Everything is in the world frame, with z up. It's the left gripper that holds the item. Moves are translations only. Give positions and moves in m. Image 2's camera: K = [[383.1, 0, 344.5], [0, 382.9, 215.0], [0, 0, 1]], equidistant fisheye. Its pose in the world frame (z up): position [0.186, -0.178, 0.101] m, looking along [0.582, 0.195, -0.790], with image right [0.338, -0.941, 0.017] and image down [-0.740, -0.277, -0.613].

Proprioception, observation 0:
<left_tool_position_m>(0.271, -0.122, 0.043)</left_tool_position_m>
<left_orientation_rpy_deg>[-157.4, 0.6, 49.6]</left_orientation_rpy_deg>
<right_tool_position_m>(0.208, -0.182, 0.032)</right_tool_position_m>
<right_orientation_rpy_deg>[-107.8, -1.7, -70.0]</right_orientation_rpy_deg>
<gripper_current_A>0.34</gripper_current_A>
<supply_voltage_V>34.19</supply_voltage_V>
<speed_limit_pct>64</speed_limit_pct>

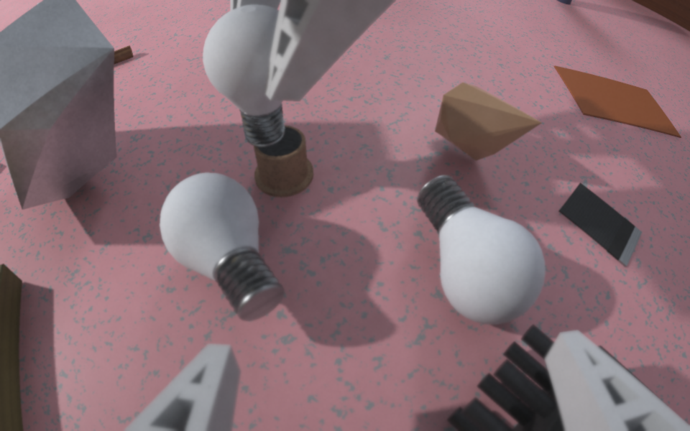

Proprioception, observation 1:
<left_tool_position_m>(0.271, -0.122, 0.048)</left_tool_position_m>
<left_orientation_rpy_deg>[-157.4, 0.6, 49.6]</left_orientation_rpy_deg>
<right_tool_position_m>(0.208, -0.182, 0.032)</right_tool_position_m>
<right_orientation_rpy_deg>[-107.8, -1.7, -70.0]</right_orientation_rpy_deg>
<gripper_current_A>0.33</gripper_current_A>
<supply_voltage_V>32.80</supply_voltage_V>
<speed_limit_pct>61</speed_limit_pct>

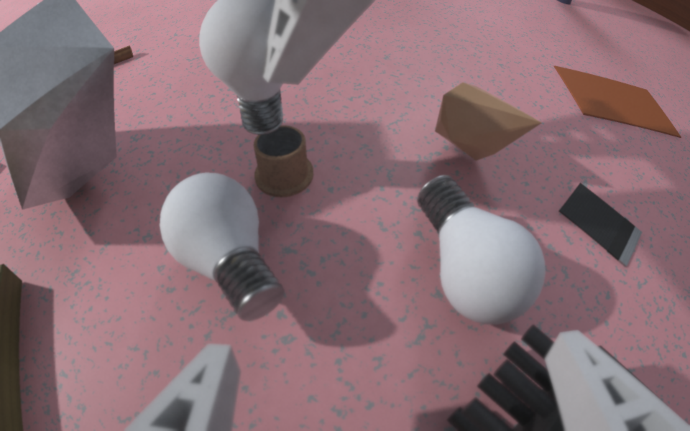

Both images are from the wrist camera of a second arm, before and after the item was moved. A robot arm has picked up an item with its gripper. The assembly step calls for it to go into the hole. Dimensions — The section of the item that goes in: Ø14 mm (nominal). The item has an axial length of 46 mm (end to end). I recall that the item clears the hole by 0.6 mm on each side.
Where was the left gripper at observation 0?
(0.271, -0.122, 0.043)
